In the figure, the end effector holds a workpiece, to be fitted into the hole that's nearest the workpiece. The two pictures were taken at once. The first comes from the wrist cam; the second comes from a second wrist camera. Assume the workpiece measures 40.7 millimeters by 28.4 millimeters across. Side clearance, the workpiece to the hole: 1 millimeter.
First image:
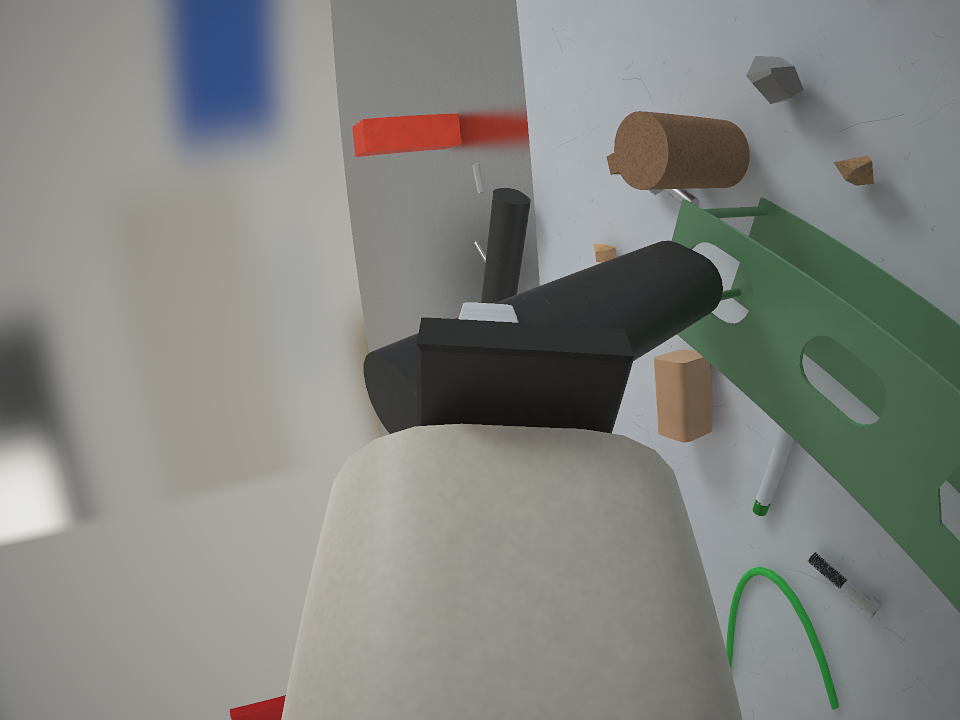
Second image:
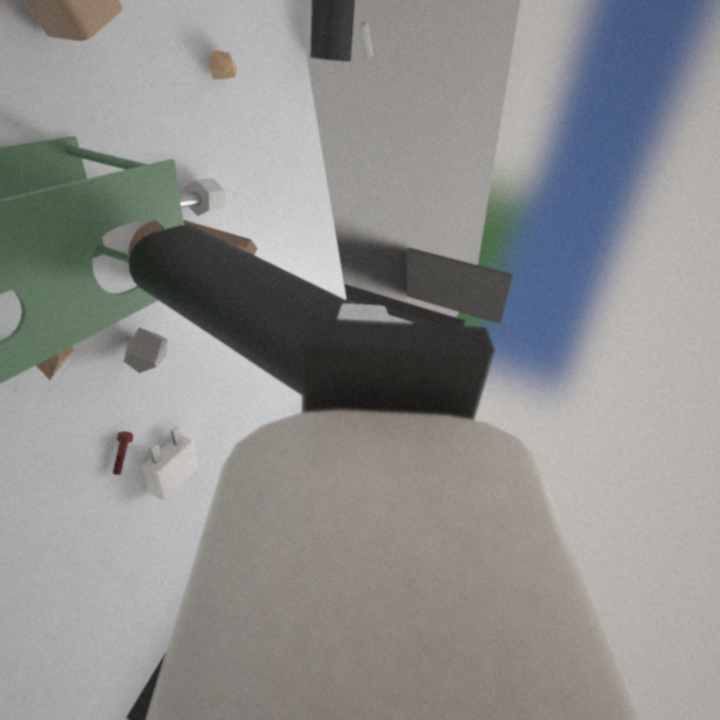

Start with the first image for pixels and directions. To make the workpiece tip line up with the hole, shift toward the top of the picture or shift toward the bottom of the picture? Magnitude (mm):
Down, 4.7 mm
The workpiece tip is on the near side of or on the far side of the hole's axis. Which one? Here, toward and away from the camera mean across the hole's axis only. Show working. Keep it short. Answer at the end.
The first image: tip at (682, 278), hole at (715, 282)
The second image: tip at (172, 258), hole at (134, 256)
Let g be the gap along the axis, d the offset away from the first image's camera, and s the offset downward in the first image
s ≈ -4.7 mm
In the first image it looks 14.2 mm out along the axis: 0.65 g + 0.76 d + 0.01 s = 14.2
In the second image it looks -4.5 mm across the axis (down is positive): -0.95 d - 0.31 s = -4.5
Solving: g = 14.6 mm, d = 6.3 mm
Answer: Far side
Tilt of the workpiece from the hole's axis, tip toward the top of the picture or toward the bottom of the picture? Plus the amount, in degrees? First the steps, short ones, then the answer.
Tip at (682, 278)
50 mm back along its center line: (614, 310)
If it were straight, that would be at (592, 294)
The difference has a component of 19.9 px toward the bottom of the picture
At about 2.68 px/mm, that's 19.9 / 2.68 = 7.4 mm
Its back end leans asin(7.4 / 50) = 9° that way, so its tip points toward the top of the picture
Answer: Up, 9°
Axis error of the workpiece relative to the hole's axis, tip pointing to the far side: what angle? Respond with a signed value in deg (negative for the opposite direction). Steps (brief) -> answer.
If it were straight, the workpiece would be seen about 44° from end-on
It's seen about 34° from end-on
Its back end leans 44 - 34 = 10° to the near side, so its tip points to the far side
Answer: 10
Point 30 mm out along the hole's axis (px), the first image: (669, 291)
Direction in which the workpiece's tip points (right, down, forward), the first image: [0.76, -0.35, 0.54]
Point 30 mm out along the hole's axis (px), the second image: (186, 273)
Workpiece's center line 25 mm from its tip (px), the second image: (205, 277)
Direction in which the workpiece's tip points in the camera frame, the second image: [-0.76, -0.42, 0.49]
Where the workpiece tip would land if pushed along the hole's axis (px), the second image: (148, 251)
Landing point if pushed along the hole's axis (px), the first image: (703, 274)
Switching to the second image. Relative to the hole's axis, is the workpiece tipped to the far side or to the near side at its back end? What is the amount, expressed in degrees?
Near side, 12°
